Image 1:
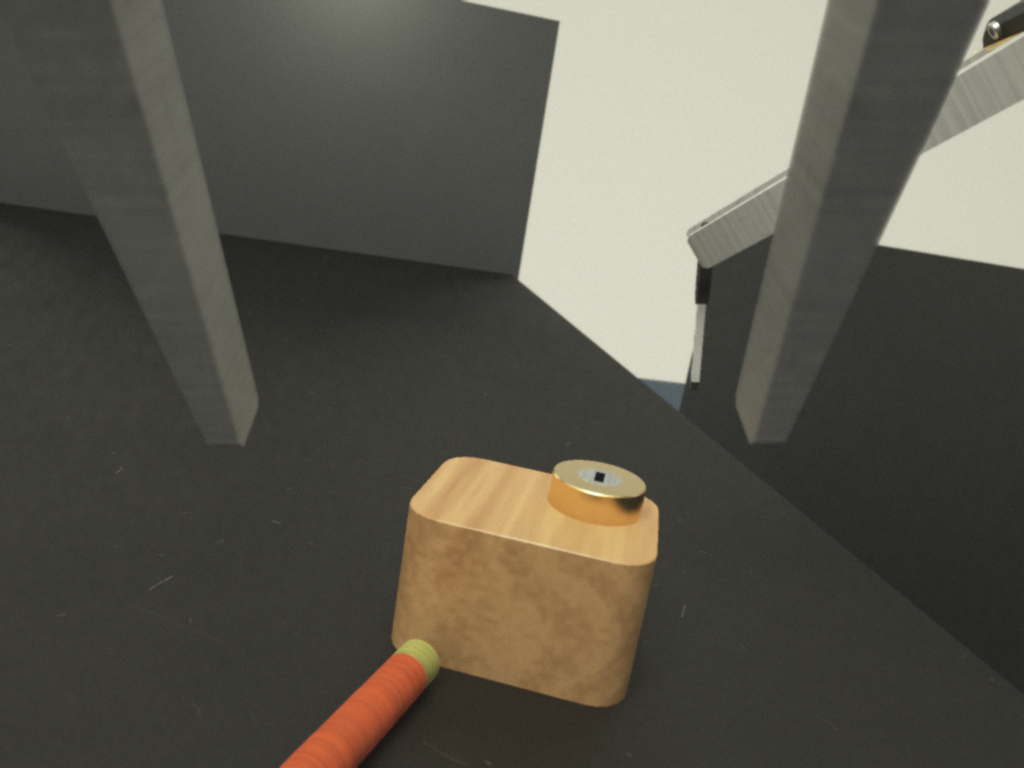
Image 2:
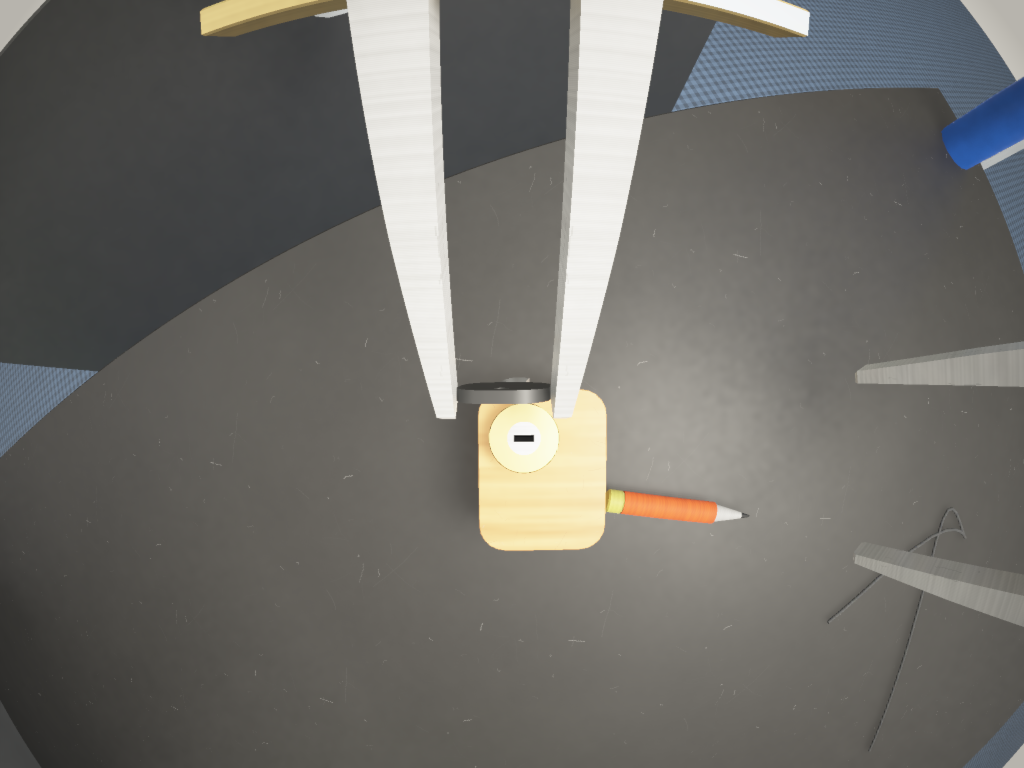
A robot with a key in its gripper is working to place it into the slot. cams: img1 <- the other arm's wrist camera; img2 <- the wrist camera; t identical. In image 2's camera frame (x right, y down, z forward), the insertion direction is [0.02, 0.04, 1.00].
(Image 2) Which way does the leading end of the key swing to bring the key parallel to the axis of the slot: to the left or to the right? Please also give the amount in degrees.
Left, 5 degrees
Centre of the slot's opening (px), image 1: x=599, y=477
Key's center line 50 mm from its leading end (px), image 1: x=707, y=226
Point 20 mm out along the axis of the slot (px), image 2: x=524, y=442
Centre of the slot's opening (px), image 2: x=524, y=438
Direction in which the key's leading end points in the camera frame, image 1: [-0.05, 0.99, 0.14]
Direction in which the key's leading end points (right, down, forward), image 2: [0.11, -0.09, 0.99]
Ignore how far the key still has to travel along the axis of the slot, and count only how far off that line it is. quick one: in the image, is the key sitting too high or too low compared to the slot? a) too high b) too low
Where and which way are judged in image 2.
a
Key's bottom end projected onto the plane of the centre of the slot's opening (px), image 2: x=518, y=384
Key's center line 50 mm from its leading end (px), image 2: x=499, y=396
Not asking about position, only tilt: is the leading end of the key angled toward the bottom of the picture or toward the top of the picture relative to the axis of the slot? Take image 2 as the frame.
Up
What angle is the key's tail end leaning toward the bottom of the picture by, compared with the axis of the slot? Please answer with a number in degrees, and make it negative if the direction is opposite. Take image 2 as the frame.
+7
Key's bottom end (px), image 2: x=518, y=380
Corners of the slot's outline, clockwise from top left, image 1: x=596, y=471, x=605, y=473, x=603, y=482, x=593, y=480
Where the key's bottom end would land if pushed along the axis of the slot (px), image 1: x=671, y=490
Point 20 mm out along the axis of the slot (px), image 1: x=611, y=418
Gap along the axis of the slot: 34.0 mm
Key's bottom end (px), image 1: x=693, y=389
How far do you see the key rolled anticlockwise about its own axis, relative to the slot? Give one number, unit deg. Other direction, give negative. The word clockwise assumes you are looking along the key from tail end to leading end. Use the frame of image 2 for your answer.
0
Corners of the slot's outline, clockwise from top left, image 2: x=513, y=434, x=534, y=434, x=534, y=441, x=513, y=442
